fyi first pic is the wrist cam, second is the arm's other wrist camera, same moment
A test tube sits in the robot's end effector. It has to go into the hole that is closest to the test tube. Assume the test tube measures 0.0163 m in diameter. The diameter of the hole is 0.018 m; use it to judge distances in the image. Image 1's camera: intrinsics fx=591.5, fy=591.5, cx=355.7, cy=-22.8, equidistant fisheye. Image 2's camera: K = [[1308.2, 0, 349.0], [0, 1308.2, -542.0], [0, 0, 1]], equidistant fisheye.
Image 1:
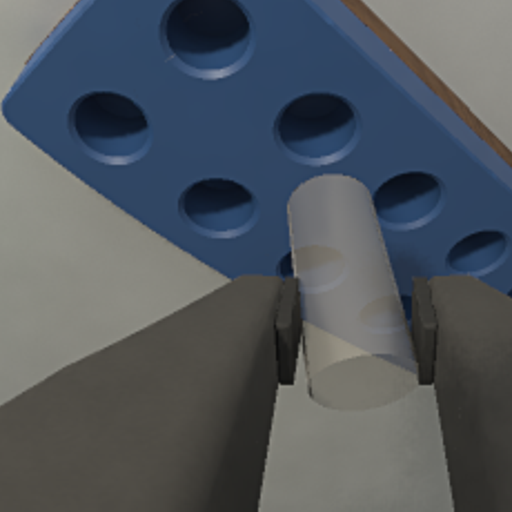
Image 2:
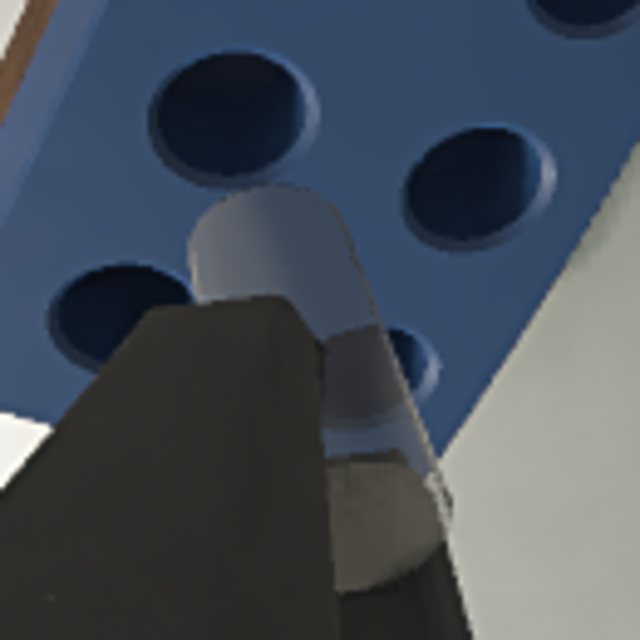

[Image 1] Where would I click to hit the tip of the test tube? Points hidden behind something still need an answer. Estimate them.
(329, 203)
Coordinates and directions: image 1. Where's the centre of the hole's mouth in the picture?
(318, 130)
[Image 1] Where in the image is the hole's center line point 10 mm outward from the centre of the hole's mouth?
(322, 156)
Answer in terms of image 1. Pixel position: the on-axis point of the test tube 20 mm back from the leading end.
(343, 279)
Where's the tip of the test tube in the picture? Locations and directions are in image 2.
(268, 242)
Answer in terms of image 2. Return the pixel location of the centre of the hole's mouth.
(233, 120)
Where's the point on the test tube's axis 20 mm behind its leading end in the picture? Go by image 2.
(301, 364)
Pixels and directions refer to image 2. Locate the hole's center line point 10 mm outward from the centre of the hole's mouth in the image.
(245, 164)
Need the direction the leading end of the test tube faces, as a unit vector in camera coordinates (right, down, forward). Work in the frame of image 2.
[-0.20, -0.03, 0.98]
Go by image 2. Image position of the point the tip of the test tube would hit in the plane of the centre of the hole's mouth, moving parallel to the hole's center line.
(236, 123)
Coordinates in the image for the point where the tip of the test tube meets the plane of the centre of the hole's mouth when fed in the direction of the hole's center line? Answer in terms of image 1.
(315, 130)
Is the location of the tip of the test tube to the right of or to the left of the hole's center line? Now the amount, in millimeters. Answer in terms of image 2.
Right, 0.2 mm
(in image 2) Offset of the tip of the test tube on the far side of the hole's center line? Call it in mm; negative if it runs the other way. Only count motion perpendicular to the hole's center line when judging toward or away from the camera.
+0.5
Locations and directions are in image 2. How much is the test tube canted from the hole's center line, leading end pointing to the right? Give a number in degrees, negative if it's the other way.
0
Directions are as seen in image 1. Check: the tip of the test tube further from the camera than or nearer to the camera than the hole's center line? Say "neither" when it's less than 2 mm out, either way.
neither
